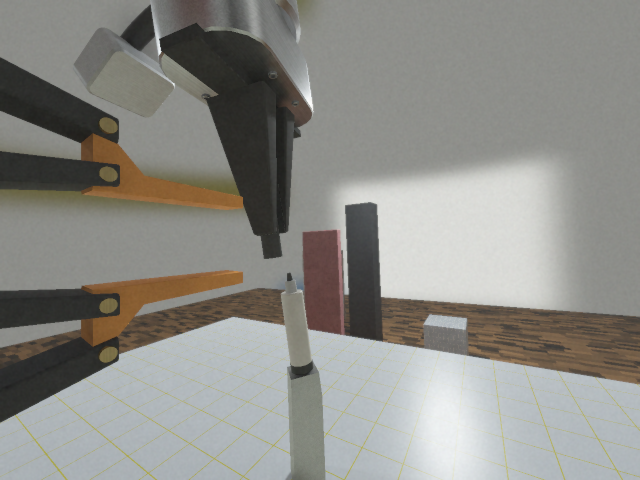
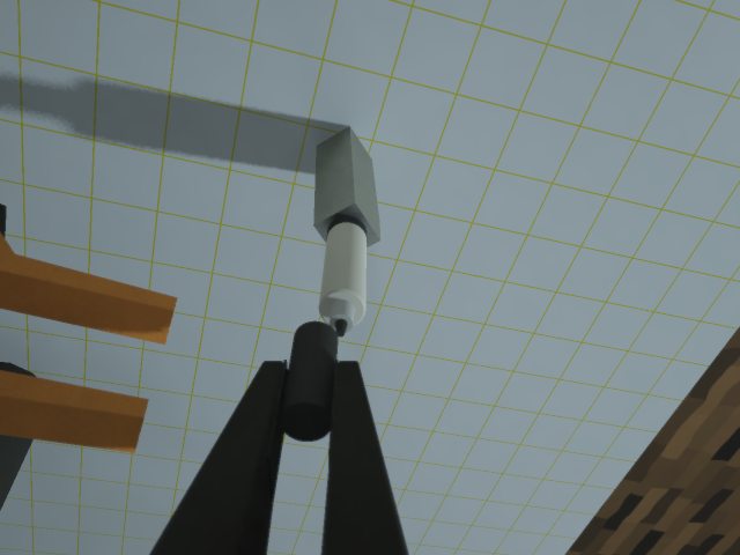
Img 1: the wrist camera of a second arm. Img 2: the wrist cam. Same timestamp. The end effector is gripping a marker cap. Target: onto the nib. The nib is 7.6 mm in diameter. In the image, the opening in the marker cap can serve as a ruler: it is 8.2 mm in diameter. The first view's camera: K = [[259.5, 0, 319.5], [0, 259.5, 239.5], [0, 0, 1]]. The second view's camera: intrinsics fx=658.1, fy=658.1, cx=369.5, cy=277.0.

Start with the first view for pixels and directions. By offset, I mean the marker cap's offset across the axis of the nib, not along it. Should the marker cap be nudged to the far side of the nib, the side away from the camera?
Yes

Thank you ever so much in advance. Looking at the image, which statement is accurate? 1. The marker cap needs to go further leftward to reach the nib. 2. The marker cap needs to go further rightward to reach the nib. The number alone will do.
2
